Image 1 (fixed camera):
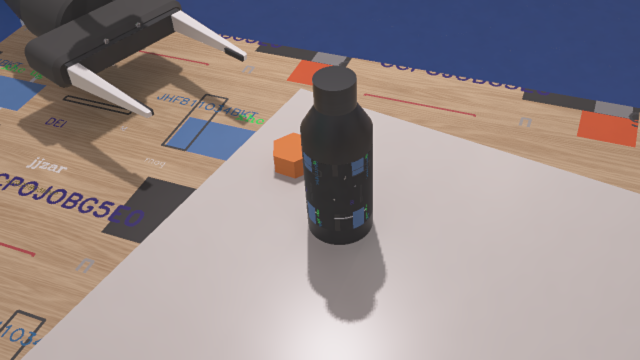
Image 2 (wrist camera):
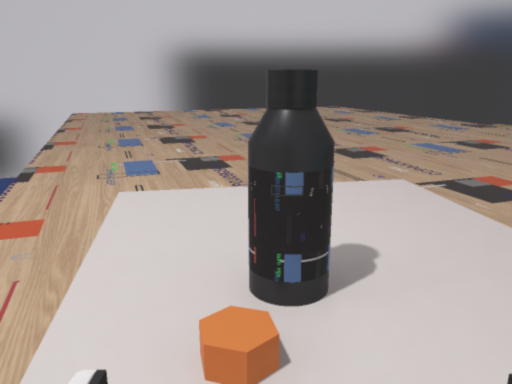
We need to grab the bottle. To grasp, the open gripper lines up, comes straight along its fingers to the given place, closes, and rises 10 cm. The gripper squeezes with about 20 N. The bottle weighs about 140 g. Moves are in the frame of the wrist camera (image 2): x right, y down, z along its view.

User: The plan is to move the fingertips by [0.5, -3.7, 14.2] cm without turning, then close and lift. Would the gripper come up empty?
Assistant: No.
